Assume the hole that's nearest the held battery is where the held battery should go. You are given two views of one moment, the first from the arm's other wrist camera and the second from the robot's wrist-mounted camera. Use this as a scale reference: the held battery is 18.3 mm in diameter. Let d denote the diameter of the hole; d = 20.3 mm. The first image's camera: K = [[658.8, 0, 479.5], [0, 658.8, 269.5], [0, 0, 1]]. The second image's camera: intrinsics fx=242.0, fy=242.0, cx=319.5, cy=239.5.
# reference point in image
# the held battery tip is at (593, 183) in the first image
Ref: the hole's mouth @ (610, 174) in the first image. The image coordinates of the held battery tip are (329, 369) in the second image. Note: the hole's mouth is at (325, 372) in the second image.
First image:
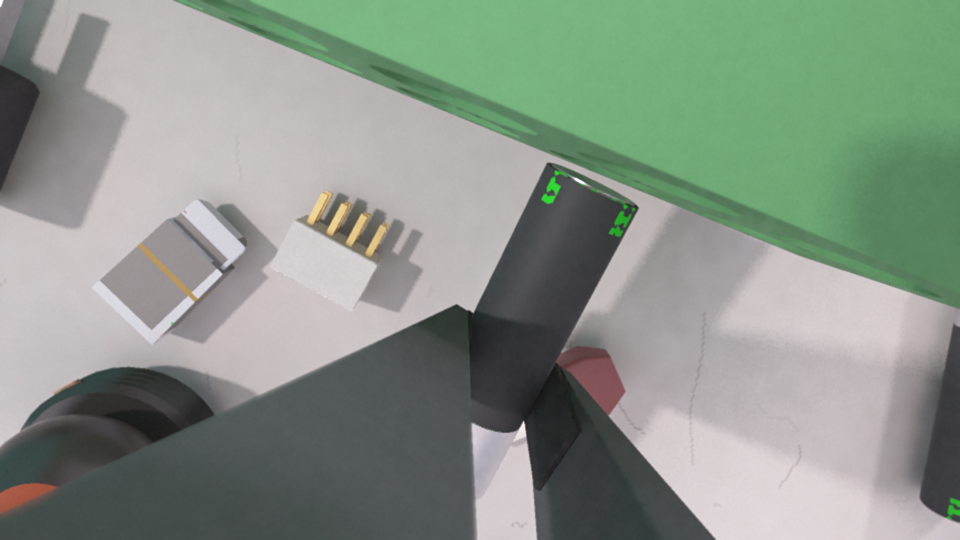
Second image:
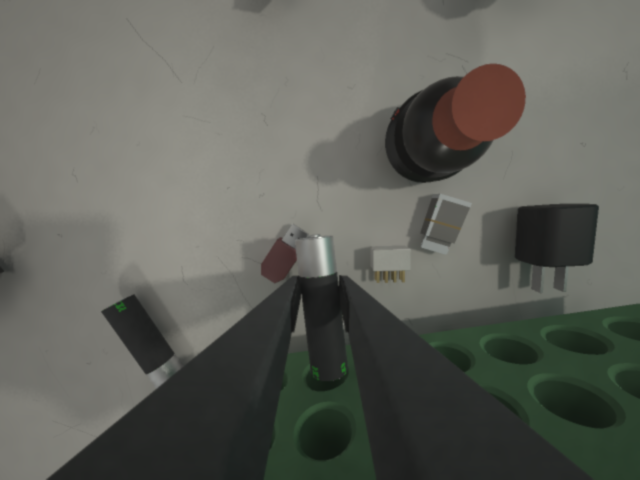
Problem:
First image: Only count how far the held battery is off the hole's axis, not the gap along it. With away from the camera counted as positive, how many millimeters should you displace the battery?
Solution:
2.3 mm
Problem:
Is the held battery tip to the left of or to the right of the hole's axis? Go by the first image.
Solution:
left
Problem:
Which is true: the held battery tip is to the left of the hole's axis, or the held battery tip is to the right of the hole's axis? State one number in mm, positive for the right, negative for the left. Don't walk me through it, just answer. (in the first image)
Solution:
-2.1
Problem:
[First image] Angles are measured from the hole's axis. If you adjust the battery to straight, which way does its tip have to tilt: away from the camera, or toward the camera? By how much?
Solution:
Away from the camera, 5 degrees
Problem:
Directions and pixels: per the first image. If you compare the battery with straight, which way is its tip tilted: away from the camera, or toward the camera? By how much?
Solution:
Toward the camera, 5 degrees
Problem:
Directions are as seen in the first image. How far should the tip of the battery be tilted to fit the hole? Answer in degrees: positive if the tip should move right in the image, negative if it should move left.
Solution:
-4°
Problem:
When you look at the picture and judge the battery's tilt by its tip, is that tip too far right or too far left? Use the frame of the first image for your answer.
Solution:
The tip is too far right.
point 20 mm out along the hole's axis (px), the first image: (566, 275)
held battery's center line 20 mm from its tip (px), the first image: (543, 280)
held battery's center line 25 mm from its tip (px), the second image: (323, 319)
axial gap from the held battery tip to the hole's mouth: 2.6 mm
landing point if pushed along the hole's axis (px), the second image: (330, 374)
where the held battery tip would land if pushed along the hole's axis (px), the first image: (599, 169)
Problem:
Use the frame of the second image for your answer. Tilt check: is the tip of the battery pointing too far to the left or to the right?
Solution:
left
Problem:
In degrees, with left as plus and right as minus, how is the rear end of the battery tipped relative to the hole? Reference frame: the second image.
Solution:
-4°
